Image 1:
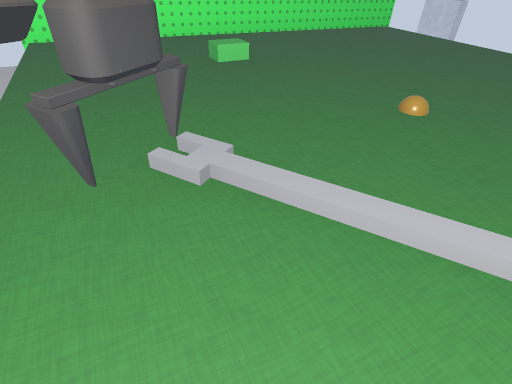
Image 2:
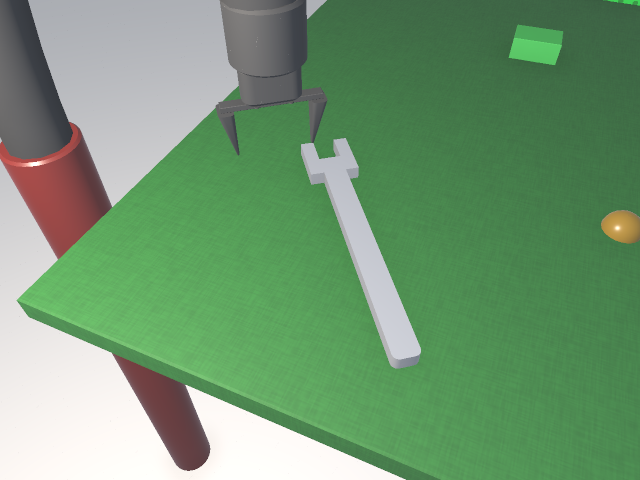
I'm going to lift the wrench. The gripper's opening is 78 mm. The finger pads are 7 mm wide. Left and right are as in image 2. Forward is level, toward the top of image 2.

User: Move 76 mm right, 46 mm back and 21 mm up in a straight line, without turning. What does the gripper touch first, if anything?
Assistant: Nothing
